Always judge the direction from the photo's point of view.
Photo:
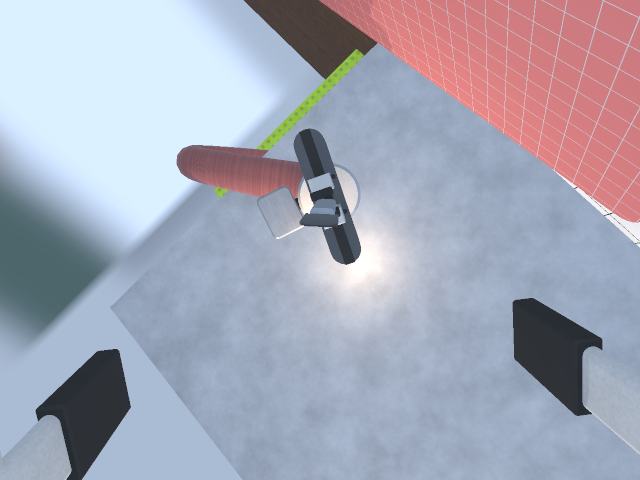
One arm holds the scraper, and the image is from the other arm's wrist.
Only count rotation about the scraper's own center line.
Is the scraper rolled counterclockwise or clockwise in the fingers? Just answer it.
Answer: Clockwise
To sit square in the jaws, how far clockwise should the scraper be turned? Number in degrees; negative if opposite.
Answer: -21.6
